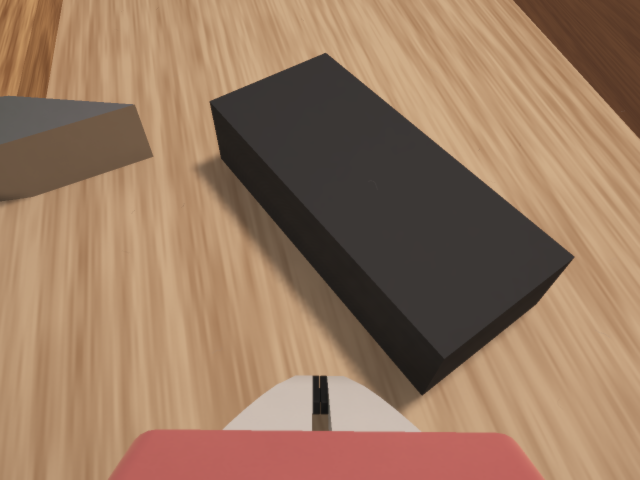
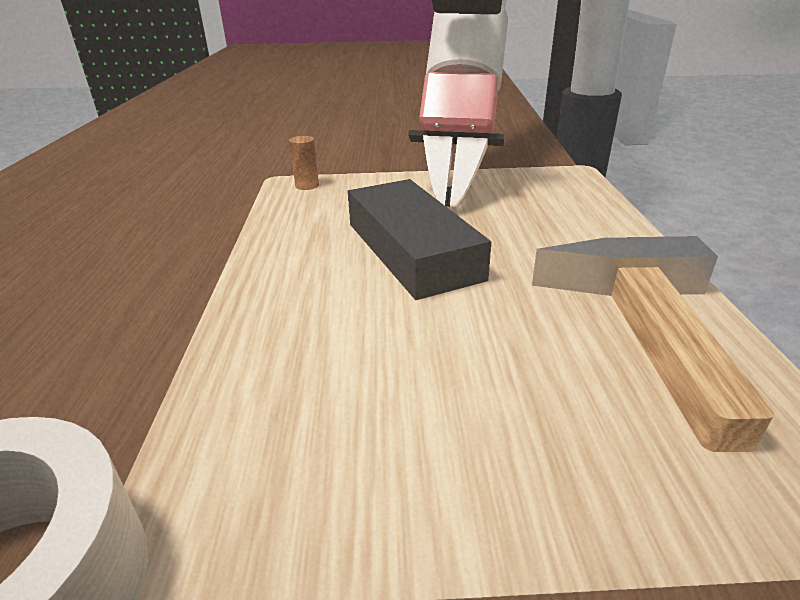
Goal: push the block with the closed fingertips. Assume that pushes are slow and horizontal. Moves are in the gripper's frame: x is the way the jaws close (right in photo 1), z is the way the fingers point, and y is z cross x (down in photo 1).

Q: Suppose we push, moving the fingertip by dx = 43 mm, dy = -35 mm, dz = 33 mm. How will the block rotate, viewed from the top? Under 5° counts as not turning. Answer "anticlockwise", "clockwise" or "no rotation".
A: anticlockwise
